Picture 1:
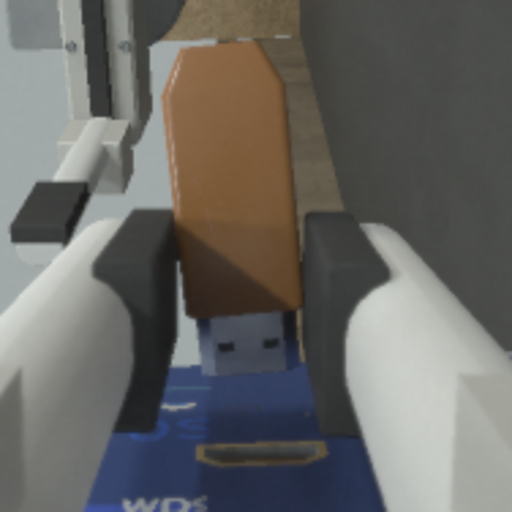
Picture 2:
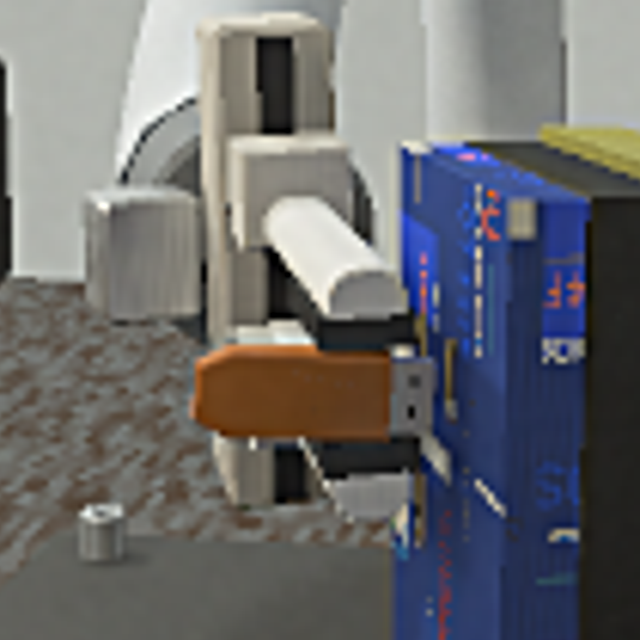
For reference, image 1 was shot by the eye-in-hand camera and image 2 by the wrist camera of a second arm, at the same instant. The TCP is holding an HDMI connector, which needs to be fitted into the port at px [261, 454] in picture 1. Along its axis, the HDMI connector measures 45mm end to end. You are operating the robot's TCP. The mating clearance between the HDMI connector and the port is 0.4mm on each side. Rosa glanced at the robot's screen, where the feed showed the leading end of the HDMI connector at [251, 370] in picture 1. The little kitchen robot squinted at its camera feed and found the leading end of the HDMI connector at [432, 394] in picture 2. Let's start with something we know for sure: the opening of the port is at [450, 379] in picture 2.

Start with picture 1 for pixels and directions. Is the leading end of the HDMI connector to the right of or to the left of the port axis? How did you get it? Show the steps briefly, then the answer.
Tip at [251, 370], port at [261, 454]
Gap along the axis ≈ 7.0 mm
Pushed straight in, it lands at [252, 417]
Its miss has a component of 7.5 px left
Scale that way ≈ 7.39 px/mm
Offset = 7.5 / 7.39 = 1.0 mm
Final answer: left
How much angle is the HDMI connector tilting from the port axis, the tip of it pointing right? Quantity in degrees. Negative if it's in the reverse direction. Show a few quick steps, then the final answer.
Tip at [251, 370]
30 mm back along its center line: [230, 158]
If it were straight, that would be at [244, 157]
The difference has a component of 14.3 px left
At about 7.37 px/mm, that's 14.3 / 7.37 = 1.9 mm
Its tail end leans asin(1.9 / 30) = 4° that way, so its tip points right
Final answer: 4
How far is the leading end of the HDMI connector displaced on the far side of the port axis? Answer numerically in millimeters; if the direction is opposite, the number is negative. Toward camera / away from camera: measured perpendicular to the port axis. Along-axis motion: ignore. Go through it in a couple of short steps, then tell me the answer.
Picture 1: tip at [251, 370], port at [261, 454]
Picture 2: tip at [432, 394], port at [450, 379]
Let g be the gap along the axis, d the offset away from picture 1's camera, and s the offset to the right in picture 1
s ≈ -1.0 mm
In picture 1 it looks 11.6 mm out along the axis: 0.93 g + 0.38 d = 11.6
In picture 2 it looks 3.6 mm out along the axis: 0.97 g - 0.23 d + 0.07 s = 3.6
Solving: g = 7.0 mm, d = 13.5 mm
Final answer: 13.5
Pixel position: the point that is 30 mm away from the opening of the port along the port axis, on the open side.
[254, 224]
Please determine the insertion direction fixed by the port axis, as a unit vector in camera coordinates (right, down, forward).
[0.04, 0.98, 0.17]
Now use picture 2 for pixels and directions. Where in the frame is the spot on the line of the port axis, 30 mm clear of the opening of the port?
[302, 386]
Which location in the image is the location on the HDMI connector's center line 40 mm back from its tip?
[224, 391]
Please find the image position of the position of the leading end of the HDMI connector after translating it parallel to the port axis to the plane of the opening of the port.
[467, 392]
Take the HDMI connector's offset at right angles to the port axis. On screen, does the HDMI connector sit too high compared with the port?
No
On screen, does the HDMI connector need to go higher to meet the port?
Yes
